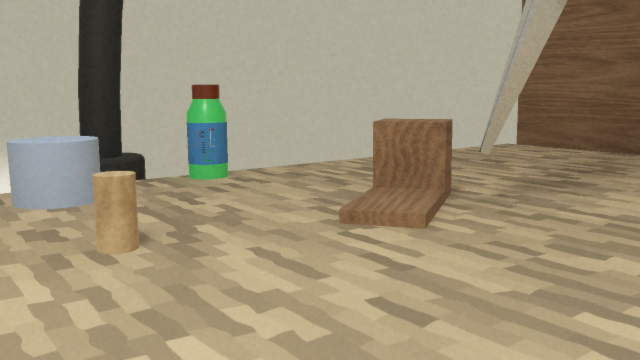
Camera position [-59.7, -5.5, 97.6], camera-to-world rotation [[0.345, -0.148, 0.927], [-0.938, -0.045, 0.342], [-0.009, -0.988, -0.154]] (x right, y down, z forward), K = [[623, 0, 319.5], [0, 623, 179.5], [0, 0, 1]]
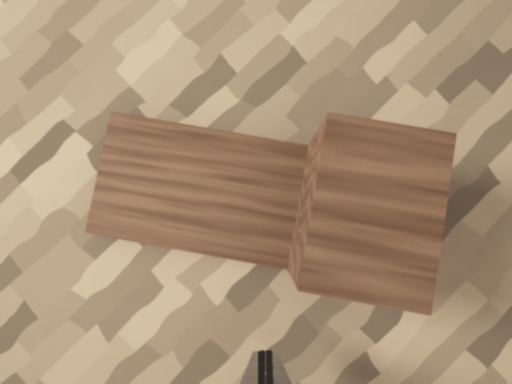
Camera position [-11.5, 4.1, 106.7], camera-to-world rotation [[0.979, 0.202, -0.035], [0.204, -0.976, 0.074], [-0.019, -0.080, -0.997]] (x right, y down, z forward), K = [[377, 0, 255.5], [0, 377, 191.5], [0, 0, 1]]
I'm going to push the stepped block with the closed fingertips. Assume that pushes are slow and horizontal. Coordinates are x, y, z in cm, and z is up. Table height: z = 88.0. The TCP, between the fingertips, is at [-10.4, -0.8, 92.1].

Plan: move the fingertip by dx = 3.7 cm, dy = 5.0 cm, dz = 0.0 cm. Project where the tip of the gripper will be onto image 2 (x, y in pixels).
[385, 246]

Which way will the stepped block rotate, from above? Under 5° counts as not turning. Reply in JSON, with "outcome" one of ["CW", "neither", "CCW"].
{"outcome": "CCW"}

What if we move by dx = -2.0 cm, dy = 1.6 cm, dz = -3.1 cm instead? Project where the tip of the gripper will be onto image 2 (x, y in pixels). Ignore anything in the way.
[230, 289]
